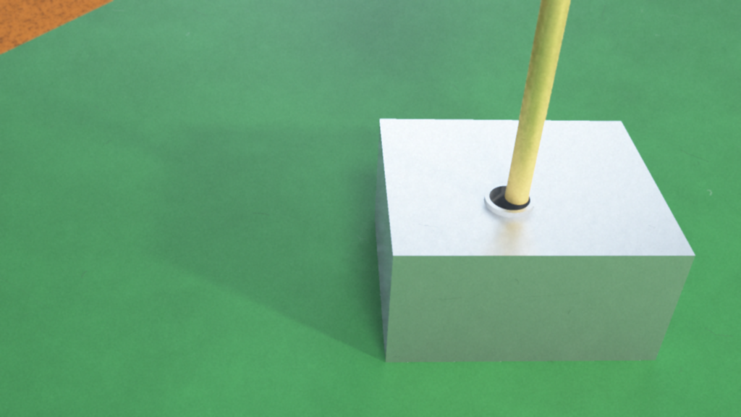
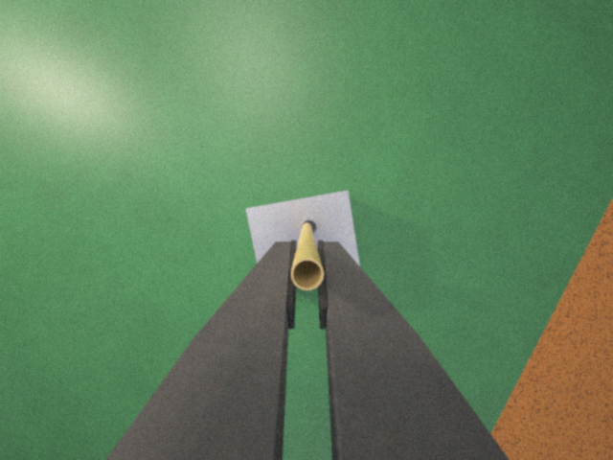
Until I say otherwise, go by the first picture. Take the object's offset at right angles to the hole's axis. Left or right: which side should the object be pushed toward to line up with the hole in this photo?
left
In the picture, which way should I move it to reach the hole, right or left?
left
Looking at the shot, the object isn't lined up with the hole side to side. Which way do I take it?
Left
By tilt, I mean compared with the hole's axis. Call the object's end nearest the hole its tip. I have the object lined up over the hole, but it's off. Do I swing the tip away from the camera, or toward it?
Toward the camera.
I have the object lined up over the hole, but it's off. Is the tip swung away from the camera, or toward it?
Away from the camera.
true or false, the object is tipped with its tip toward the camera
false
